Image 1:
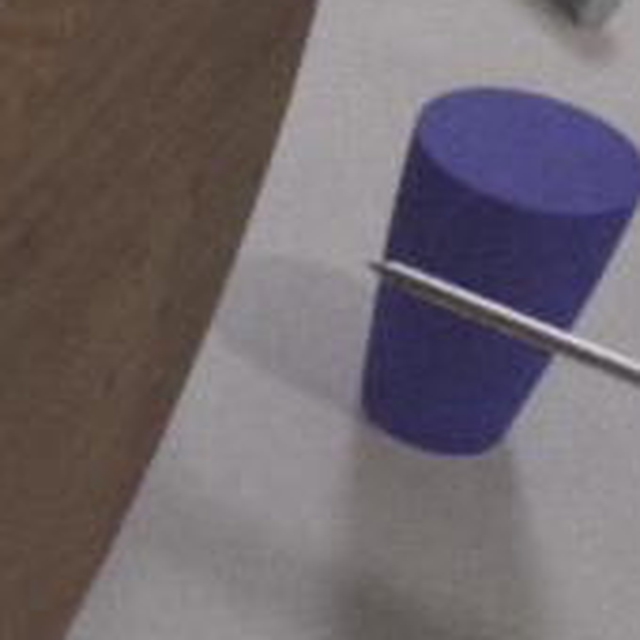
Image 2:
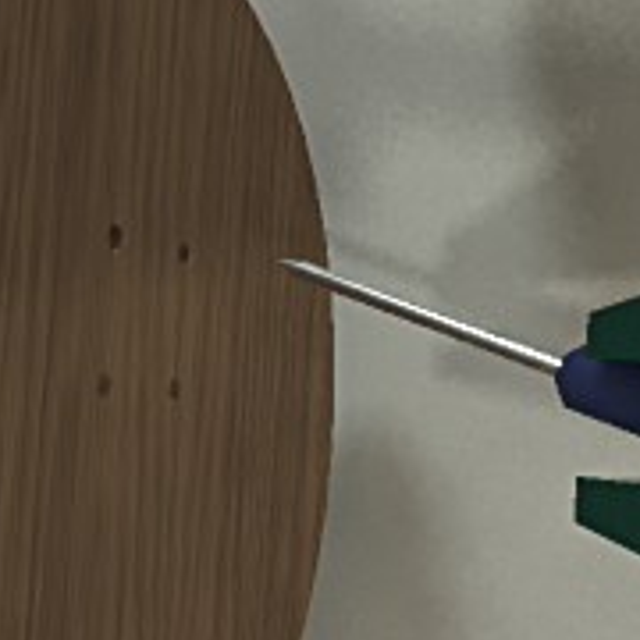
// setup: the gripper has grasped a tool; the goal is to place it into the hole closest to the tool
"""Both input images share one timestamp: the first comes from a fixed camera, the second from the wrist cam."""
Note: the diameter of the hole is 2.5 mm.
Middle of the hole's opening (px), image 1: [197, 186]
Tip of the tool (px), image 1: [366, 262]
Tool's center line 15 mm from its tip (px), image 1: [504, 320]
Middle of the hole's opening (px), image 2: [115, 236]
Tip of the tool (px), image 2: [277, 261]
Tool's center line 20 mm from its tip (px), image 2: [442, 323]
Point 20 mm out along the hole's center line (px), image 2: [292, 244]
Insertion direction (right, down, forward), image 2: [-0.97, -0.06, 0.25]
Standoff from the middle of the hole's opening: 18.3 mm
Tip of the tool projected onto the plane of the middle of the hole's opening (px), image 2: [116, 253]
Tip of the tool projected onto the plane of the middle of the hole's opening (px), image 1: [190, 198]

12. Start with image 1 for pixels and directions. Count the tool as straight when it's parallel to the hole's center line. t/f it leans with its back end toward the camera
true

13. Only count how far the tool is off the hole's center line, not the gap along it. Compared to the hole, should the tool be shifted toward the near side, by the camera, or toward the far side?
Toward the far side, 1.2 mm.

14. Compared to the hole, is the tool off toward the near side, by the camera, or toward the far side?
Toward the near side, 1.2 mm.

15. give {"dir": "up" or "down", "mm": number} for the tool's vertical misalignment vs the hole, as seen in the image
{"dir": "down", "mm": 1.3}

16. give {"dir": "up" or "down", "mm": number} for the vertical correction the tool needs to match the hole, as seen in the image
{"dir": "up", "mm": 1.3}

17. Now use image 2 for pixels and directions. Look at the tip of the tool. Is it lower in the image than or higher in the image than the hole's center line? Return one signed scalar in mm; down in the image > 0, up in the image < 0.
1.8
